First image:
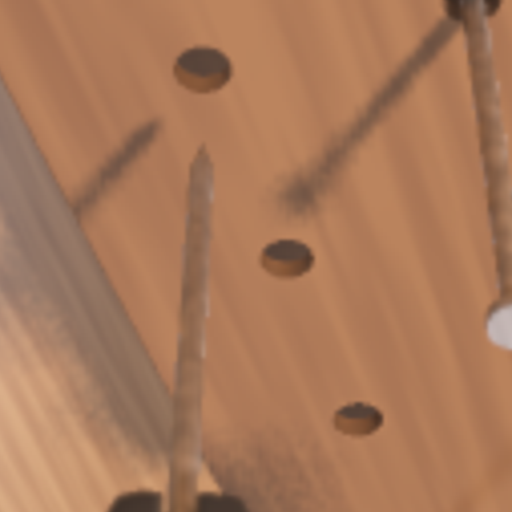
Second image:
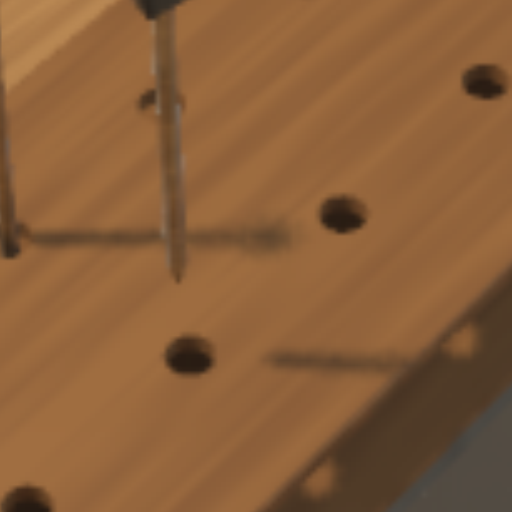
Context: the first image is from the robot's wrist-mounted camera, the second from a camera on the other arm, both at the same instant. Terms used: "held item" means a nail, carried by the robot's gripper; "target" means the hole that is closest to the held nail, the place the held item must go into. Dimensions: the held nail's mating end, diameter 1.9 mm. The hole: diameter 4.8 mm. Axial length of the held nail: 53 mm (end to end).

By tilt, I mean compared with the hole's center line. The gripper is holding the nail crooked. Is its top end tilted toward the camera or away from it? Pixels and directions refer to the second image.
toward
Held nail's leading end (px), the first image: (203, 145)
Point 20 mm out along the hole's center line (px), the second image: (188, 205)
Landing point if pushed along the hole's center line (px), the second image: (179, 358)
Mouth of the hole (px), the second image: (190, 355)
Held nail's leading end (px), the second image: (178, 282)

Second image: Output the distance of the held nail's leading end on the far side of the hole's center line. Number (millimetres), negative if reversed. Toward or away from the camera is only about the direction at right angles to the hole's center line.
-0.3
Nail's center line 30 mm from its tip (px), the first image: (185, 439)
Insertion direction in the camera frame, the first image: [0.01, -0.66, 0.75]
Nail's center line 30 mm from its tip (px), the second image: (164, 41)
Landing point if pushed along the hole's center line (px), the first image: (205, 60)
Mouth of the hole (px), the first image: (203, 70)

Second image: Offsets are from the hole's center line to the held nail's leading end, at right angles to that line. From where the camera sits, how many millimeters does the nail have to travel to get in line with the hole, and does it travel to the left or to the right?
1.0 mm, to the right
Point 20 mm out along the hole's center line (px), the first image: (198, 242)

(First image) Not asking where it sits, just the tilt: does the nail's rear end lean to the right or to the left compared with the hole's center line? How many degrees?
Left, 1 deg

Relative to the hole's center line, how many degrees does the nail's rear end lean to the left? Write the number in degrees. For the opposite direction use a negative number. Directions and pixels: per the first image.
+1
